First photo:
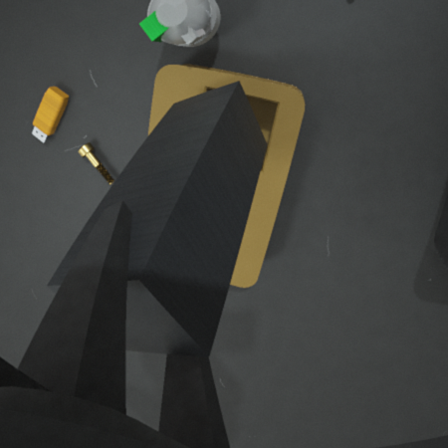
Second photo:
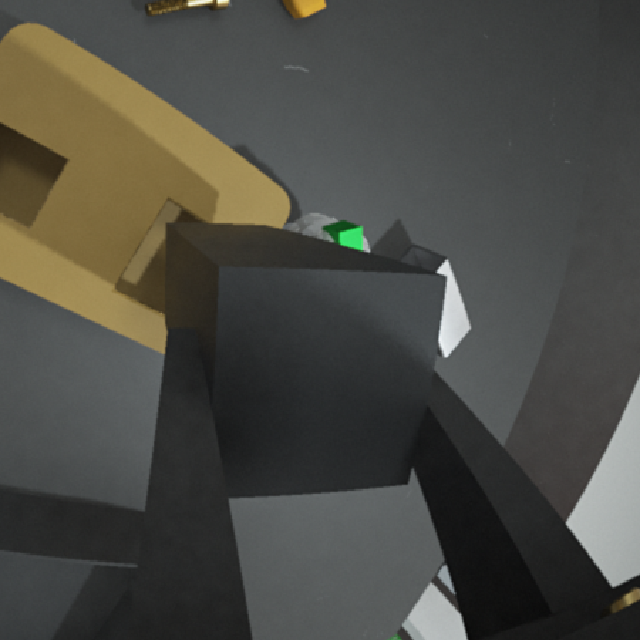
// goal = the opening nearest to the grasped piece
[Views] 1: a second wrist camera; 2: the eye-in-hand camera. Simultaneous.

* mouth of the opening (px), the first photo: (234, 129)
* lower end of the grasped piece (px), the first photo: (220, 123)
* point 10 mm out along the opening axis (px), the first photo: (231, 133)
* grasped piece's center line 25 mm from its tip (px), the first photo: (208, 148)
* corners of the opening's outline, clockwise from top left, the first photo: (206, 87), (277, 103), (261, 171), (194, 155)
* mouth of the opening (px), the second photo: (182, 268)
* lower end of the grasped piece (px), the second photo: (215, 273)
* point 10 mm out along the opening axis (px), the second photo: (192, 276)
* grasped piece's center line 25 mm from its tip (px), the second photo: (227, 284)
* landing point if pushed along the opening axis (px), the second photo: (199, 262)
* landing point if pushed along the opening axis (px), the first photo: (226, 119)
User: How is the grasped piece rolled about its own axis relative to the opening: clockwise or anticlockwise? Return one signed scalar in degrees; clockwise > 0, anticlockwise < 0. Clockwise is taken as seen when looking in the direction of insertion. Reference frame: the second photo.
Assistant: -31
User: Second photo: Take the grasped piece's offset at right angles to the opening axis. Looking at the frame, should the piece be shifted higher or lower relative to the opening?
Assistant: Lower
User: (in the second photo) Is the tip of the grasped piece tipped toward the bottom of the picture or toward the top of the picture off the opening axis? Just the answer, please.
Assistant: down
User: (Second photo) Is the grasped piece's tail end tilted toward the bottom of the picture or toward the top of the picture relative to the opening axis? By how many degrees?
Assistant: 9 degrees up
